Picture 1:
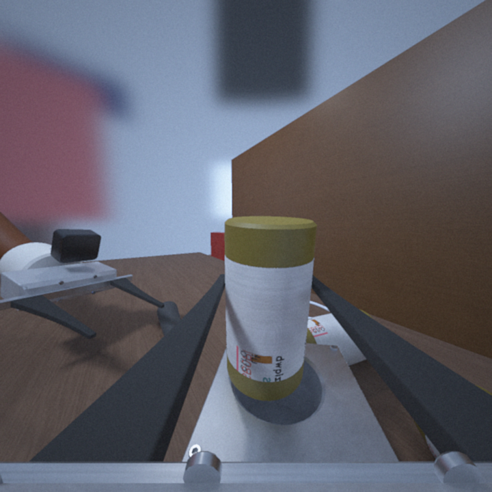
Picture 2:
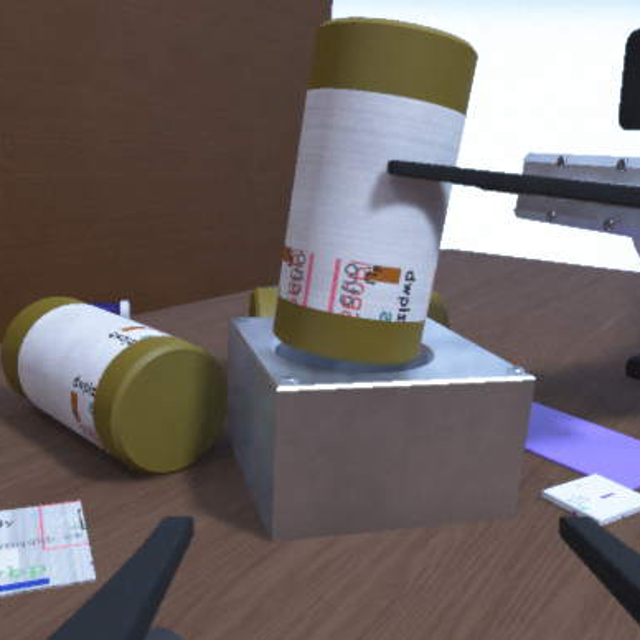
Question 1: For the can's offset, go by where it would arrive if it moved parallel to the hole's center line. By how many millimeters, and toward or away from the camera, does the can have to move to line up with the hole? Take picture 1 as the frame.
6 mm toward the camera.

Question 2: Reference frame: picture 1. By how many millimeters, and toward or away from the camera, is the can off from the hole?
6 mm away from the camera.

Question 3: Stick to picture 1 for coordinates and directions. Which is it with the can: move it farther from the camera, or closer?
Move it closer to the camera, 6 mm.

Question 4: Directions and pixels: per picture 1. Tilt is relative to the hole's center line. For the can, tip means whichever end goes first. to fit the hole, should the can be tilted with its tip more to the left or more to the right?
right

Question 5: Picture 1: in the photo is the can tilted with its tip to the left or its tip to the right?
left

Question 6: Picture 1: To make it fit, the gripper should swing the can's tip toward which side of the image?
Right

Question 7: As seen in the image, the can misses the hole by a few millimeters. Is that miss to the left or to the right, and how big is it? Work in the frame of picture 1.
To the left, 9 mm

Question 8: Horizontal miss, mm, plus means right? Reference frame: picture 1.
-9 mm

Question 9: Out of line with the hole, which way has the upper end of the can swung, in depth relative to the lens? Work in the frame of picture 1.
Toward the lens

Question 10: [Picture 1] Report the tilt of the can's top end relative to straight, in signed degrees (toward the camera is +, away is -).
+7°
